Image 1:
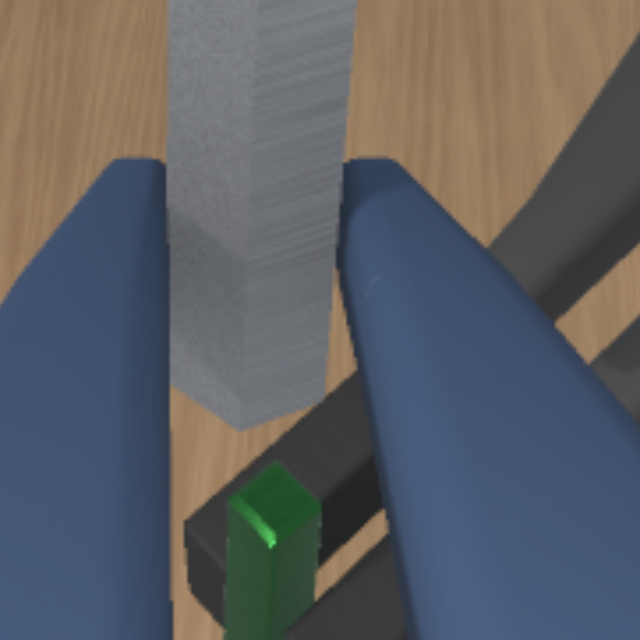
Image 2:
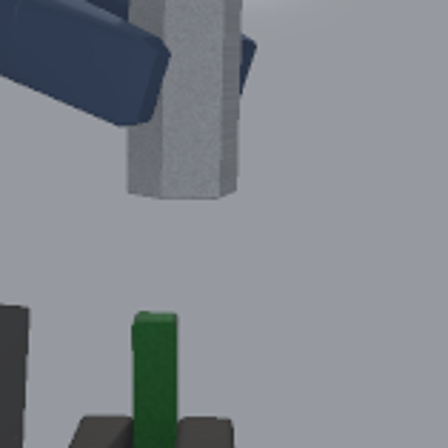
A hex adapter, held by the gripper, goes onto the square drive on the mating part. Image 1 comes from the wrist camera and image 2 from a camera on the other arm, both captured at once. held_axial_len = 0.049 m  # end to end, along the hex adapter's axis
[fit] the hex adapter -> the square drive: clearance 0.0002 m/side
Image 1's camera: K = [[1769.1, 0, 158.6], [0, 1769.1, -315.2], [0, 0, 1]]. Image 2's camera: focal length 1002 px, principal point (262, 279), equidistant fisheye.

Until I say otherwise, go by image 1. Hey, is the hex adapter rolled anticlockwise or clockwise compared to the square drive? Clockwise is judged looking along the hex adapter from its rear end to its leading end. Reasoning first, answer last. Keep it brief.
Across its leading end, its midline runs from (171, 382) to (324, 328)
Matched to the square drive, that would run from (186, 403) to (308, 308)
So it's rolled about 19° clockwise
Answer: clockwise

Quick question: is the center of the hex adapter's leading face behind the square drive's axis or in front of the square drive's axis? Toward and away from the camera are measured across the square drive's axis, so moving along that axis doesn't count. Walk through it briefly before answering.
Image 1: leading end at (249, 354), square drive at (275, 497)
Image 2: leading end at (182, 192), square drive at (155, 316)
Let g be the gap along the axis, d the offset away from image 1's camera, and s the offset to the right in image 1
s ≈ -3.0 mm
In image 1 it looks 11.0 mm out along the axis: 0.54 g + 0.84 d + 0.01 s = 11.0
In image 2 it looks 17.0 mm out along the axis: 0.97 g - 0.2 d - 0.17 s = 17.0
Solving: g = 17.4 mm, d = 1.9 mm
Answer: behind

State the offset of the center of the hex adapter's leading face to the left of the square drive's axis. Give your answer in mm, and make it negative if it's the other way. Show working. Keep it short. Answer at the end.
Leading end at (249, 354), square drive at (275, 497)
Gap along the axis ≈ 17.5 mm
Pushed straight on, it lands at (243, 474)
Its miss has a component of 33.2 px to the left
Scale that way ≈ 10.96 px/mm
Offset = 33.2 / 10.96 = 3.0 mm
Answer: 3.0

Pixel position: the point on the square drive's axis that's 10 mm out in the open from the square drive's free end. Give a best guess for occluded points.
(279, 430)

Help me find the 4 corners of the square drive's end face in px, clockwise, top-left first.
(234, 494), (276, 460), (316, 500), (274, 536)

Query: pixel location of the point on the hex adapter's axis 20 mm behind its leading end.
(255, 197)

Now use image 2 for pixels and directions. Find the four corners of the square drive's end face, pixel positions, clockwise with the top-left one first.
(138, 311), (175, 311), (173, 321), (135, 320)

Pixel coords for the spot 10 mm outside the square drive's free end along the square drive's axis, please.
(155, 246)

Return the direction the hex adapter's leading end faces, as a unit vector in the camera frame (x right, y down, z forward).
[-0.03, 0.97, 0.22]

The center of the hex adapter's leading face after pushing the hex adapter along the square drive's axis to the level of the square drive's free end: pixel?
(180, 315)
